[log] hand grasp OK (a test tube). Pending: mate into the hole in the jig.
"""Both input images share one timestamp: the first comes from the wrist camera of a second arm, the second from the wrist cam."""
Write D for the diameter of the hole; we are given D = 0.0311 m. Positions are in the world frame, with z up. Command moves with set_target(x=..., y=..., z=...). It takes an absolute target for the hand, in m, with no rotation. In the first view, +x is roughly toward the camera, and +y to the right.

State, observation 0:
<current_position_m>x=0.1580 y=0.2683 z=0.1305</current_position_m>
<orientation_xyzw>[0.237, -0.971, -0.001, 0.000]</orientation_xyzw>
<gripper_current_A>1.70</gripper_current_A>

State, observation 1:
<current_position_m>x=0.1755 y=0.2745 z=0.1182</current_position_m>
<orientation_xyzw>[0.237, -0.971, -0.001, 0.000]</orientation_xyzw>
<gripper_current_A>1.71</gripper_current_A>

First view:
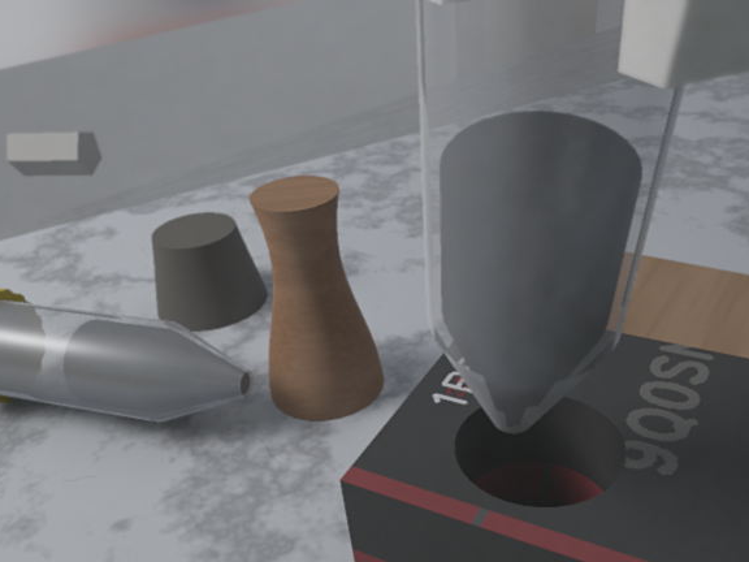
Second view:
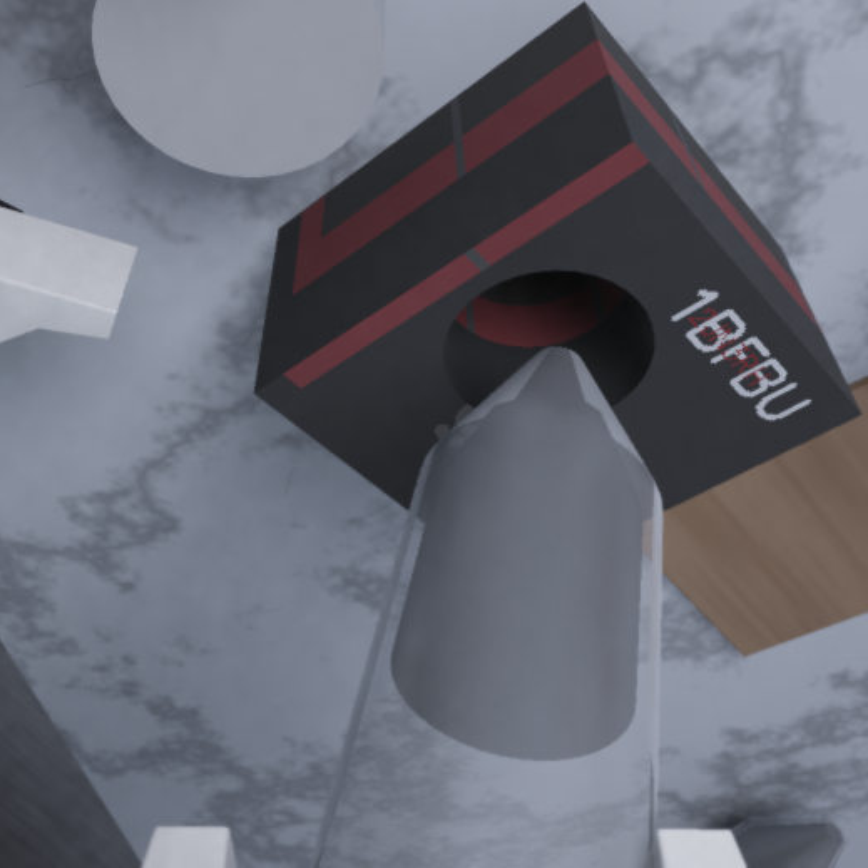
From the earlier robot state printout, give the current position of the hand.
x=0.1755 y=0.2745 z=0.1182
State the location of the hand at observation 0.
x=0.1580 y=0.2683 z=0.1305
